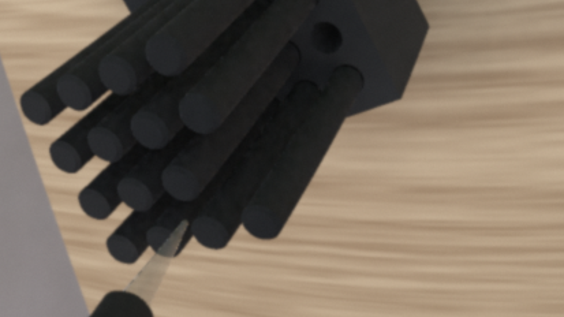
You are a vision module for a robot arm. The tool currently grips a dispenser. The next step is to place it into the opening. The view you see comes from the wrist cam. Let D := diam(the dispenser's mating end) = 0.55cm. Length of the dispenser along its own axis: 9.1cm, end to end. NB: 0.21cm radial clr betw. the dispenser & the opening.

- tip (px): (185,222)
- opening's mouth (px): (325,37)
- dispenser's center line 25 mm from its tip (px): (129,309)
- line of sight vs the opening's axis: 30 degrees
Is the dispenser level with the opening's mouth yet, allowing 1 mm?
no
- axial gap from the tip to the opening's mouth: 83.2 mm
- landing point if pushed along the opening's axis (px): (321,39)
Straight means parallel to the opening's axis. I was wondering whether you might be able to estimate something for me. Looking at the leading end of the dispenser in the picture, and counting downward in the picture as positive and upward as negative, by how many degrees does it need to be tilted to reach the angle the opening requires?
-3°
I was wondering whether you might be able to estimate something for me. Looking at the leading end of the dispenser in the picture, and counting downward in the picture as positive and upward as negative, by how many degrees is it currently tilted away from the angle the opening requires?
+3°
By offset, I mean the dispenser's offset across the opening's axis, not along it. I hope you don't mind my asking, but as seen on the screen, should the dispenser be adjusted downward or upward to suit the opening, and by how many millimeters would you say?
Upward, 0.9 mm
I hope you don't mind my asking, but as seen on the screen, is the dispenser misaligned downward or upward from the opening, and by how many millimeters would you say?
Downward, 0.9 mm
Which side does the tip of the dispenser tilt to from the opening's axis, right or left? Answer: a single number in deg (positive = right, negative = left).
-6
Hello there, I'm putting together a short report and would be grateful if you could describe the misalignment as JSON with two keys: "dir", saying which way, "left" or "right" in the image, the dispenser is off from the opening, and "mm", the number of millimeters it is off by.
{"dir": "left", "mm": 1.2}
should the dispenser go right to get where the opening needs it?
yes
